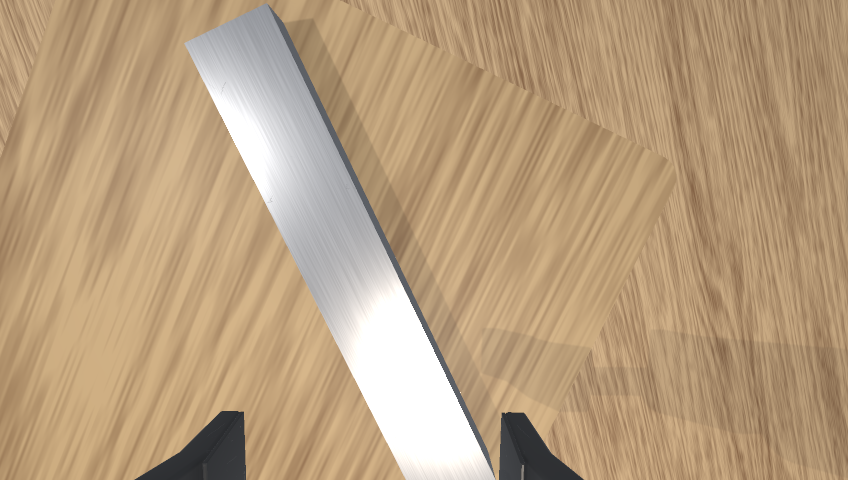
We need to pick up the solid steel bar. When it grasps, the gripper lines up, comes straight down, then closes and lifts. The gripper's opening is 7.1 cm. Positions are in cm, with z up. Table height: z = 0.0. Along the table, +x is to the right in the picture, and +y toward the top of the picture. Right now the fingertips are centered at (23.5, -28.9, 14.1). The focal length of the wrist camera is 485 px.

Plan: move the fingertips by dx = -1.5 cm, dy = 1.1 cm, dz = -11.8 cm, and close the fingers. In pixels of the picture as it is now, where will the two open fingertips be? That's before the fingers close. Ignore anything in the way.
(293, 302) and (431, 303)

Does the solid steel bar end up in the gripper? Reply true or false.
false

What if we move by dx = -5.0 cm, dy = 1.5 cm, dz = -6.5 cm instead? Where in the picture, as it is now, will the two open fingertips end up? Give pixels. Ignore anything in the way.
(173, 325) and (349, 327)

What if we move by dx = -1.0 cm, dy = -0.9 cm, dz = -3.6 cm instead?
(251, 417) and (452, 418)
